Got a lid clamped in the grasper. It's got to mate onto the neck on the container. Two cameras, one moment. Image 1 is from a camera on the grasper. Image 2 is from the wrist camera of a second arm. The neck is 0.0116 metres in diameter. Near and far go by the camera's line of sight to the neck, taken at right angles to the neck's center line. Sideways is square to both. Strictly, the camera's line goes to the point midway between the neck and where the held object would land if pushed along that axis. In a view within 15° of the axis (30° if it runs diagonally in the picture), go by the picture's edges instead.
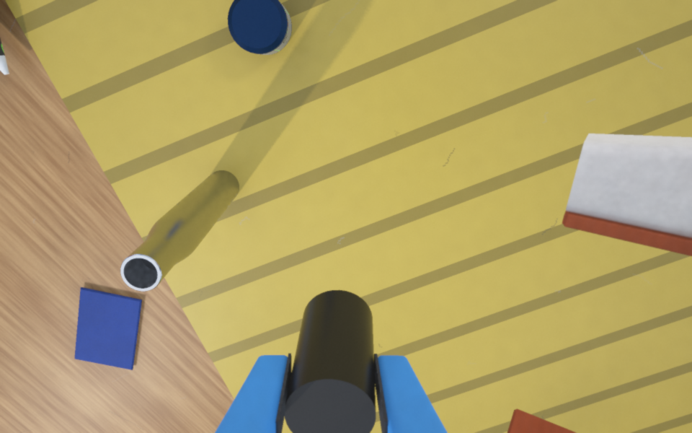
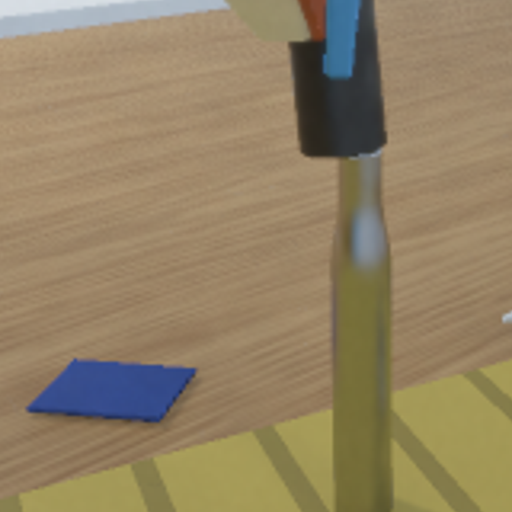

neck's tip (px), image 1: (140, 273)
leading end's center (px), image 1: (337, 319)
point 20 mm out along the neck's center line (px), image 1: (107, 308)
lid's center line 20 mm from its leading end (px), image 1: (333, 374)
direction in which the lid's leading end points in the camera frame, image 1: [0.03, -0.39, 0.92]
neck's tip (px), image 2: (359, 150)
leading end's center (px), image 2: (343, 146)
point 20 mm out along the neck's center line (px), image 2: (358, 73)
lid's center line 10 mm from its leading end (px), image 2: (338, 98)
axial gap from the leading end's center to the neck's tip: 18.3 mm
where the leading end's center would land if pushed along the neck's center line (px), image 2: (344, 234)
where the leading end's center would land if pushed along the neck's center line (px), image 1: (337, 286)
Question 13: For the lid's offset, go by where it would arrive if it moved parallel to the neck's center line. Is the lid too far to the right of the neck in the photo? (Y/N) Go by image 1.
Y
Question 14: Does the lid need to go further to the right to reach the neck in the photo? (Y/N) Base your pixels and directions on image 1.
N
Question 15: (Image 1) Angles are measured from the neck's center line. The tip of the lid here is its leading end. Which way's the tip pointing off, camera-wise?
Toward the camera.
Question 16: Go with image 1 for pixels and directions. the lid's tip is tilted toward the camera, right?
yes
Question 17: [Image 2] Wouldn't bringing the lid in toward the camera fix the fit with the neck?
No
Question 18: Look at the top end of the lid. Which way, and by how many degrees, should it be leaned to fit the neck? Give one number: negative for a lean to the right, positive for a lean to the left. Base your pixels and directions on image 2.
-4.7°
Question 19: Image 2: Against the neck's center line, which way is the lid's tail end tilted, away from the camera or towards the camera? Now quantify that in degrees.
2.6° away
